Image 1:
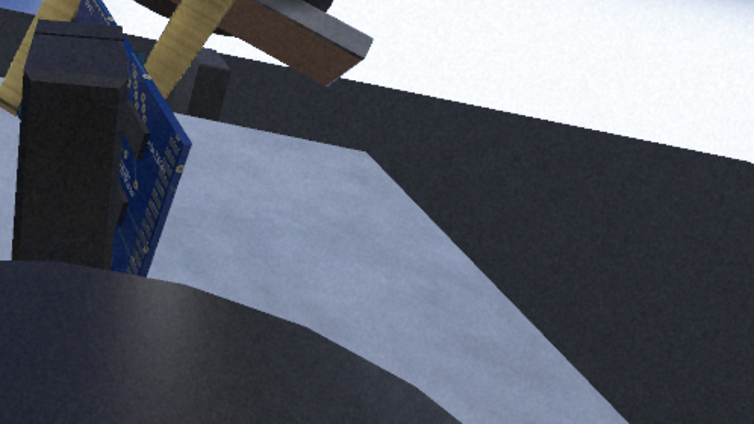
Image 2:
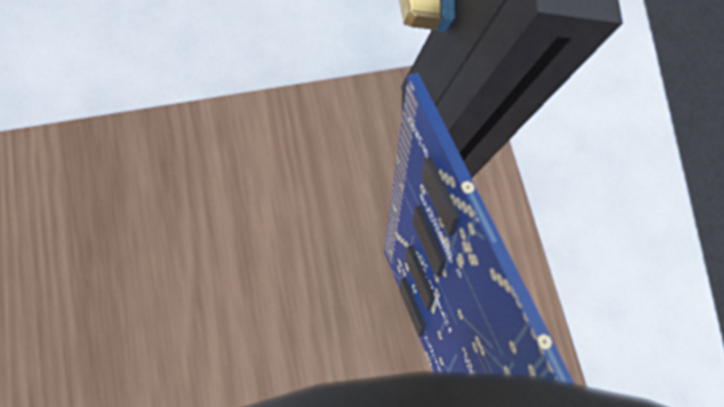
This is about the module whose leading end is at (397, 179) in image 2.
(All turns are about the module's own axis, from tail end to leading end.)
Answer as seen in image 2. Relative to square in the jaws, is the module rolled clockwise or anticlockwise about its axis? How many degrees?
14° clockwise
